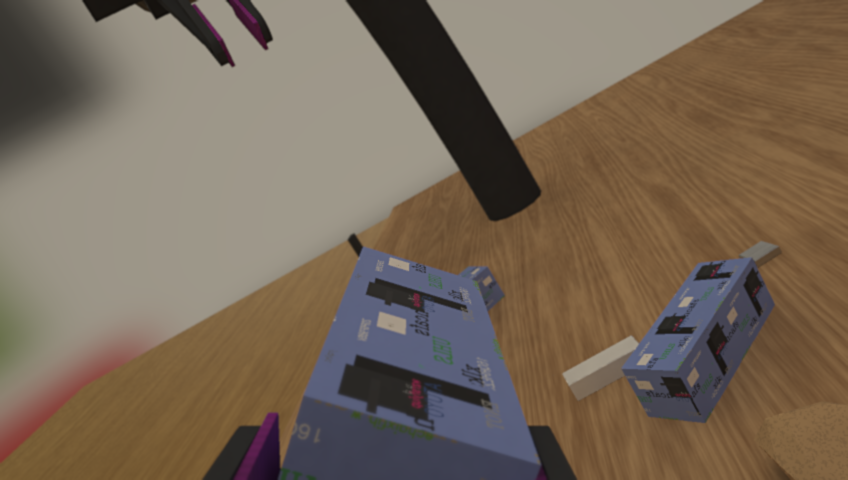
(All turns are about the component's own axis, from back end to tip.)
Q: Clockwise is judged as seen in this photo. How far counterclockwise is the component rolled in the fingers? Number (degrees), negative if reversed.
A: -17.5
